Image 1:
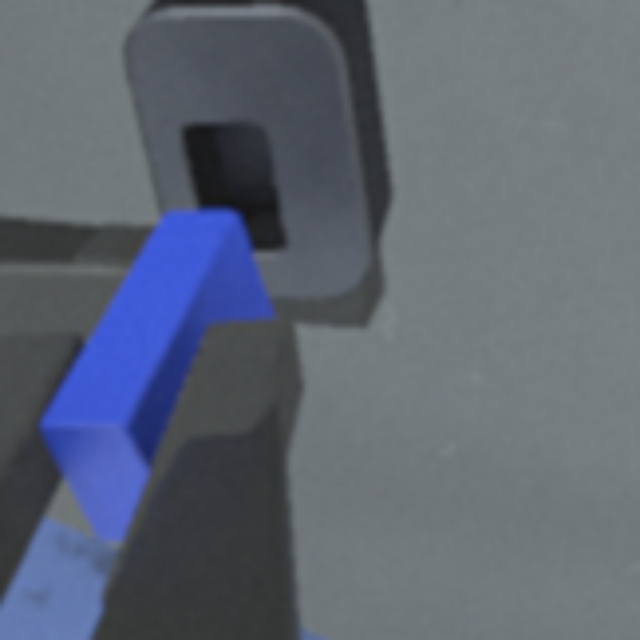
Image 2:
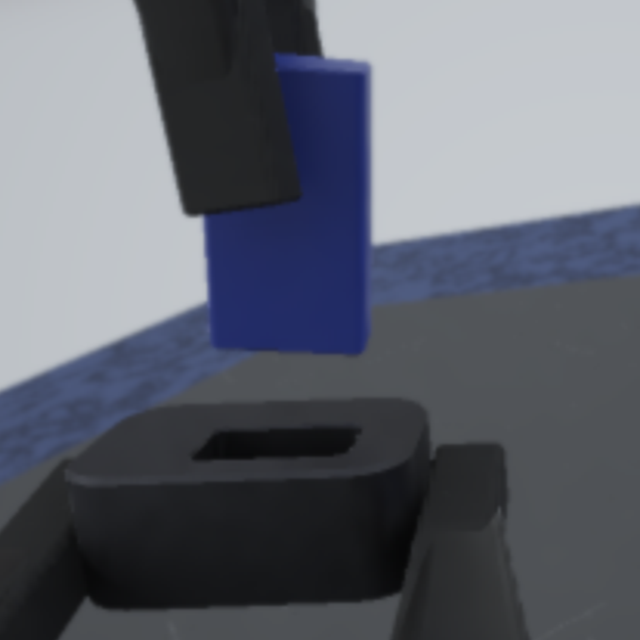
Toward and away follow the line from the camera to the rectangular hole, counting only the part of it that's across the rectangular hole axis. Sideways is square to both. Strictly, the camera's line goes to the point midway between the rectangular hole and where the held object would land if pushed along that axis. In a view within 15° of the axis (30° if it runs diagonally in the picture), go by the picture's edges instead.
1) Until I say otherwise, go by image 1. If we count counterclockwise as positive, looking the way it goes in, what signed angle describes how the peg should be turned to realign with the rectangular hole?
-4°
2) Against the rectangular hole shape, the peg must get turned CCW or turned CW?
CW
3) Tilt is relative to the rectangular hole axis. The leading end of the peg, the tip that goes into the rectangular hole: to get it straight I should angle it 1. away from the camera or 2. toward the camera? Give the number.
1
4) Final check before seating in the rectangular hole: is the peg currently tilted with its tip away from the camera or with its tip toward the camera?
It is tilted with its tip 9° toward the camera.
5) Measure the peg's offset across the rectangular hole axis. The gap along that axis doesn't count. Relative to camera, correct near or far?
Near
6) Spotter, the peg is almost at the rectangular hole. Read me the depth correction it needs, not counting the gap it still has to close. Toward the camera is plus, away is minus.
+1.9 mm
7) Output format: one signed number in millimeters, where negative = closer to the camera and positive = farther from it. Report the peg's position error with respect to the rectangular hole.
1.9
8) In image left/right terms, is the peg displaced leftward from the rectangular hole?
No
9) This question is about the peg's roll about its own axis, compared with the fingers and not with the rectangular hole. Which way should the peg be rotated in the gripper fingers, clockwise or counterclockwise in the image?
Clockwise
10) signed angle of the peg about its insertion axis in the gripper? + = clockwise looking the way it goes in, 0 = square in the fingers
-5°
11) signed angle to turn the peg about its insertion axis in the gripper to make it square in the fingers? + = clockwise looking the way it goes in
+5°
